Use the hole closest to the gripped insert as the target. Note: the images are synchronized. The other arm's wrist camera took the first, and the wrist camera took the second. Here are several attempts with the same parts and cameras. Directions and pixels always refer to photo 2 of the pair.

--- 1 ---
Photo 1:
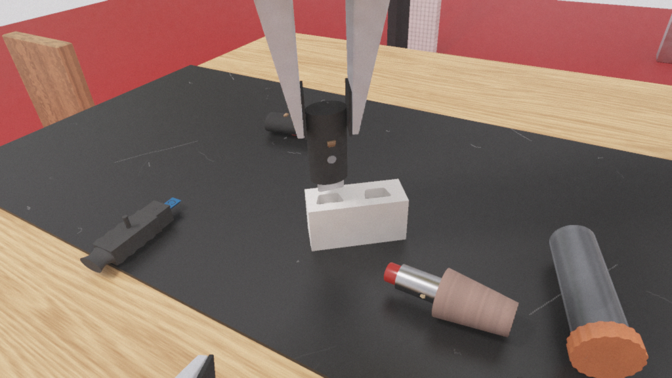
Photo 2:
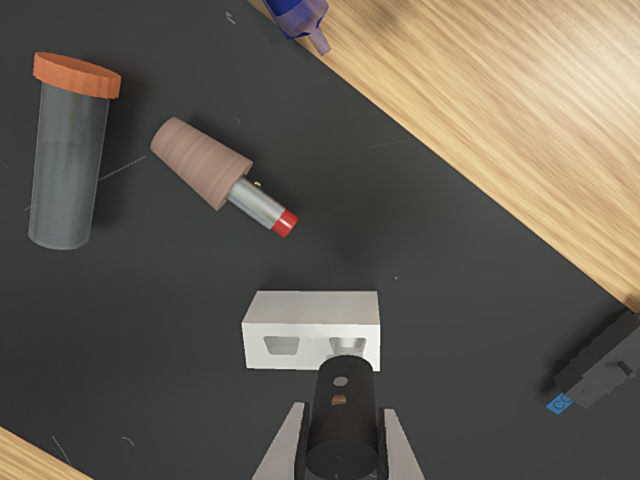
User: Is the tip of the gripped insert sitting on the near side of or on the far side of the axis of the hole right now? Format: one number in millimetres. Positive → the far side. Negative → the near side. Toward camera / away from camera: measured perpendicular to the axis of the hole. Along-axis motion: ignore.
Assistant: 2.0
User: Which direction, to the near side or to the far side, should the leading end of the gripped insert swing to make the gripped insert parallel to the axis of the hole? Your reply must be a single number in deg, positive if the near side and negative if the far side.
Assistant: 3
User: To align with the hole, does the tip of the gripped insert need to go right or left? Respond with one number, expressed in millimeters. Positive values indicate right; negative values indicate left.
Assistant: 0.6
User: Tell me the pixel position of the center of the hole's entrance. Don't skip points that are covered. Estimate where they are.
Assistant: (347, 347)
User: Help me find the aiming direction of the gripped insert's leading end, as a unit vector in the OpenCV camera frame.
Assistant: [0.08, -0.30, 0.95]

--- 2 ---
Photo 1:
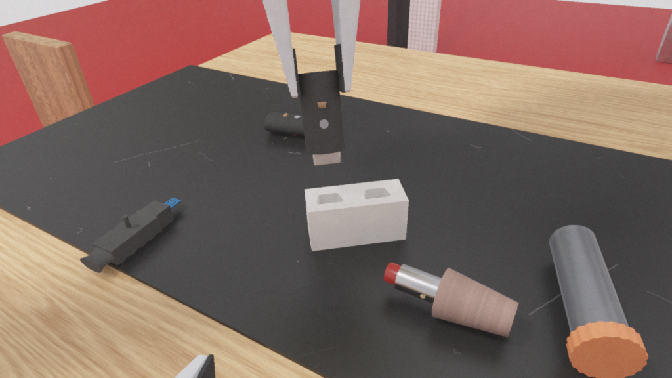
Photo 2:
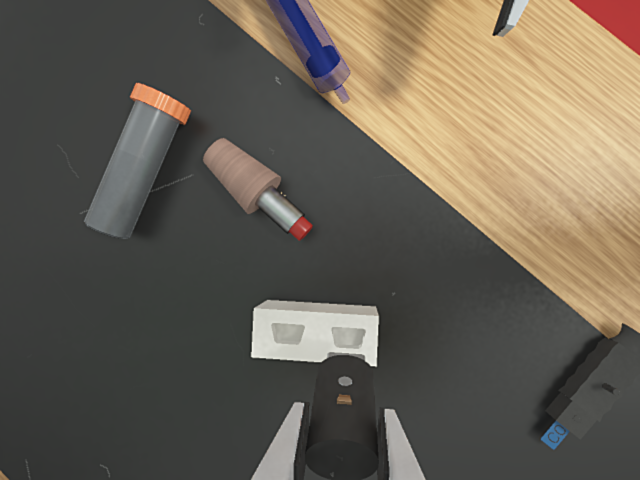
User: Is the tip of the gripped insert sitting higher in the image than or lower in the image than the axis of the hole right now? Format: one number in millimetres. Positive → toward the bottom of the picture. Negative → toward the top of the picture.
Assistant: 4.9
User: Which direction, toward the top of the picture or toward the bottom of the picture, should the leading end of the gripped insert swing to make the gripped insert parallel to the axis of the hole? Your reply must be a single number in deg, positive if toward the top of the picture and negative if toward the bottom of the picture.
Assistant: -18
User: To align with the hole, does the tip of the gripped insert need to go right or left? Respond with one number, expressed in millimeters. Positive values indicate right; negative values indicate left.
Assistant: 0.5
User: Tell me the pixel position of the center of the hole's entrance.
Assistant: (348, 338)
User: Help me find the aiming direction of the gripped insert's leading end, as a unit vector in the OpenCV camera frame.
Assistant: [0.08, -0.30, 0.95]

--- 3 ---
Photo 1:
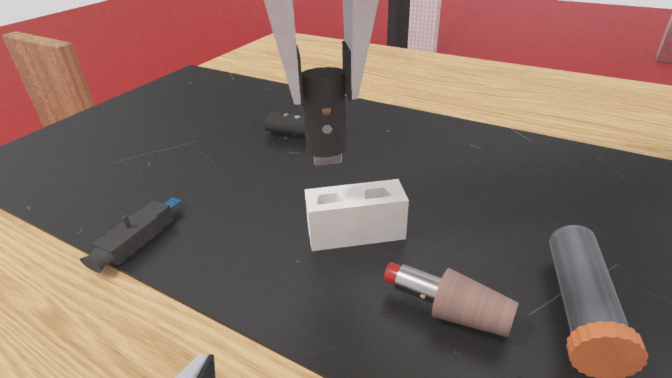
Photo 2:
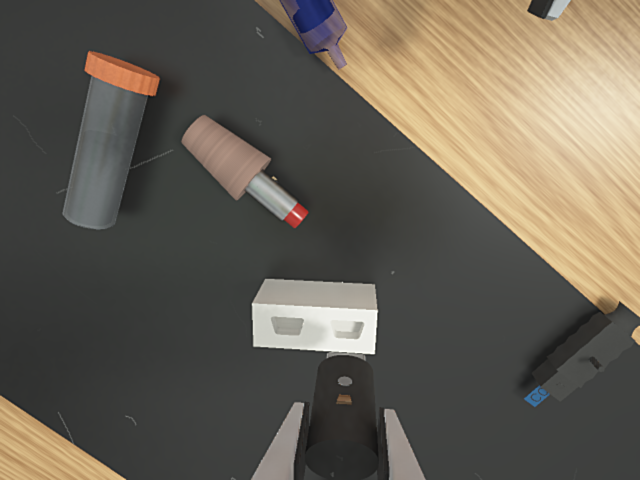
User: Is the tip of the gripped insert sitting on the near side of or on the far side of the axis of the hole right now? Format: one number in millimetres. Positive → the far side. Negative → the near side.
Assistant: 0.0
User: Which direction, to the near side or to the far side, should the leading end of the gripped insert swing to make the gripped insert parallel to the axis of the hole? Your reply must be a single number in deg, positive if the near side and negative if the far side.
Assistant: 0
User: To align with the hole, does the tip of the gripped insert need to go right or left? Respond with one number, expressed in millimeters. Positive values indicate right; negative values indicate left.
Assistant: 0.0
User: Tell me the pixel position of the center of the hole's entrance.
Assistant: (347, 329)
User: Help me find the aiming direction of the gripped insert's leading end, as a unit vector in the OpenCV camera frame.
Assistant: [0.08, -0.30, 0.95]

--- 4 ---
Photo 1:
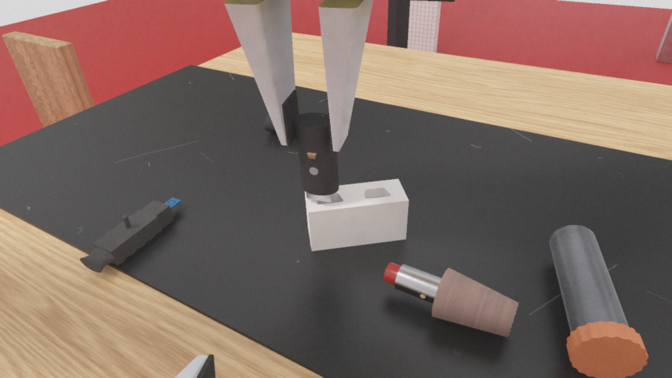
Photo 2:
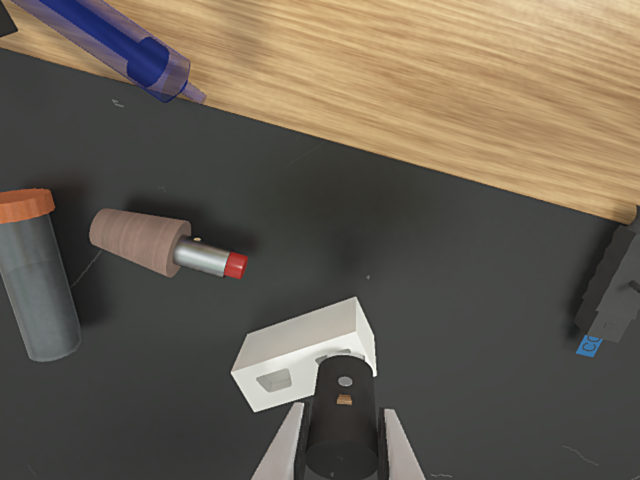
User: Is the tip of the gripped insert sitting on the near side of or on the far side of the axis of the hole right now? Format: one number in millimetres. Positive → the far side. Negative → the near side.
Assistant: -2.4
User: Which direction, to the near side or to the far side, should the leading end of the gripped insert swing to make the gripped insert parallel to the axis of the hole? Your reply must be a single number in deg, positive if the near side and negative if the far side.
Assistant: 3
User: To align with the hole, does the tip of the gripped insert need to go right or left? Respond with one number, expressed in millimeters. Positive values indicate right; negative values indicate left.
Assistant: -3.9
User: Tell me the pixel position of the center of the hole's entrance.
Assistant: (336, 362)
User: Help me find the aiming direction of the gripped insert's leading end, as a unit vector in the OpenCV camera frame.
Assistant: [0.08, -0.30, 0.95]

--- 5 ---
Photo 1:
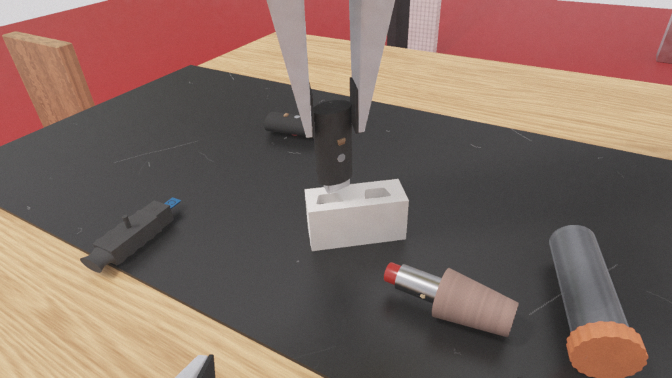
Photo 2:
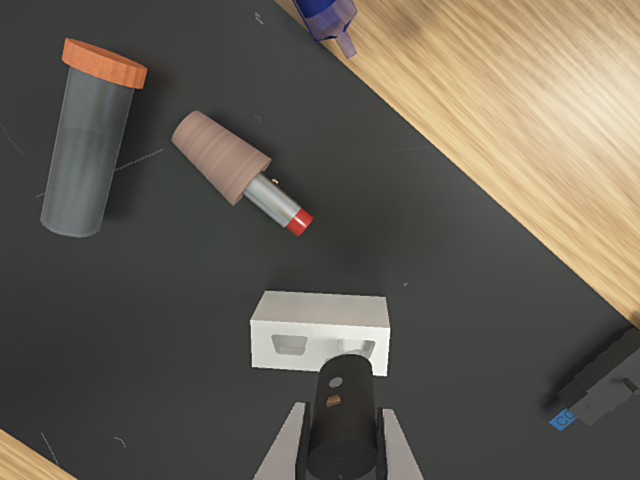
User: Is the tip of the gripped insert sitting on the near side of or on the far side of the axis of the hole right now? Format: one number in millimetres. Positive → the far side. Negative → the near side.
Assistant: 2.0
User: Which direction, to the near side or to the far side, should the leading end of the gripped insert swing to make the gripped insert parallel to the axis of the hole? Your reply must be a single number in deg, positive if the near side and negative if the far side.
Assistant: 0
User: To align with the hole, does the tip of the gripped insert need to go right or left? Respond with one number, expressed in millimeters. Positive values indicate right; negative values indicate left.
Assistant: 4.1
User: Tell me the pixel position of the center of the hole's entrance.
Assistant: (356, 349)
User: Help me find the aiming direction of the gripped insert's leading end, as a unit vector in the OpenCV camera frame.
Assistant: [0.08, -0.30, 0.95]
